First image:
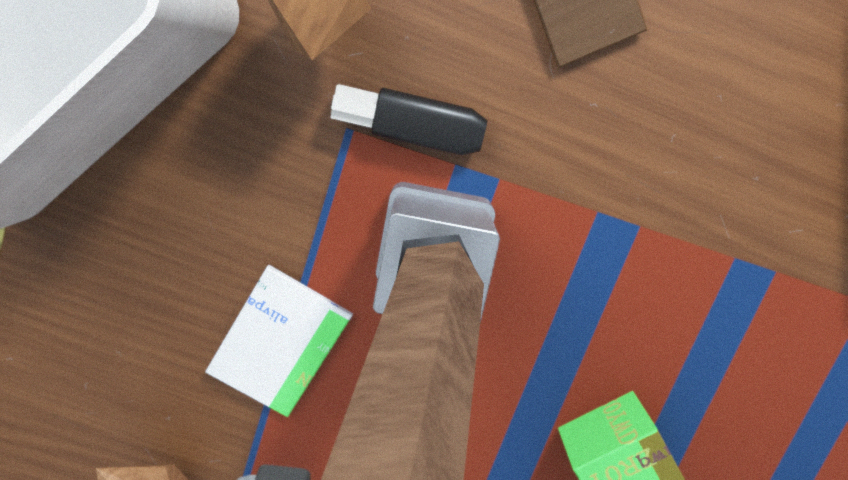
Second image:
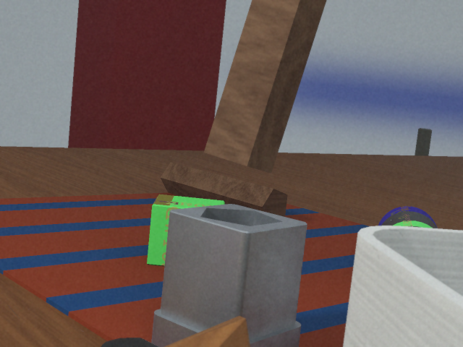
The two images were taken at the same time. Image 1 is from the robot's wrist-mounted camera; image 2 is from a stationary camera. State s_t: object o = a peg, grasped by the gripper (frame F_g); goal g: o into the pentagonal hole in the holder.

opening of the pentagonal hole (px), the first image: (435, 273)
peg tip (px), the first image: (440, 277)
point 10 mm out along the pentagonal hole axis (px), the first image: (435, 284)
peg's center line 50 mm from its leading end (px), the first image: (412, 392)
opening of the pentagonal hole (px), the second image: (238, 216)
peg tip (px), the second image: (234, 161)
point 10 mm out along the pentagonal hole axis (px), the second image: (242, 186)
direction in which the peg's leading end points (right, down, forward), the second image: [-0.30, 0.95, 0.03]
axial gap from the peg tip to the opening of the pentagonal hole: 18.4 mm
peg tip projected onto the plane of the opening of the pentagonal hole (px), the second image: (228, 217)
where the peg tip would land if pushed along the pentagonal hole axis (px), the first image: (439, 258)
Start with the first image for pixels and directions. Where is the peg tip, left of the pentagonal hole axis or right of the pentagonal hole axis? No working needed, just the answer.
right
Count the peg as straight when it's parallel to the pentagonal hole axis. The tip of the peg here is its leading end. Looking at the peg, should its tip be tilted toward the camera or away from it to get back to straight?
away
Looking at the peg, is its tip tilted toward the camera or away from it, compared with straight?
toward
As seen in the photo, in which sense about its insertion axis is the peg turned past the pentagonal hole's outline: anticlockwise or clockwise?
anticlockwise
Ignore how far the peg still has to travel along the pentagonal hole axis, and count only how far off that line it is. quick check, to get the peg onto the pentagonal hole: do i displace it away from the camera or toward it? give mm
away from the camera, 5.0 mm
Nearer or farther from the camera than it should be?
nearer
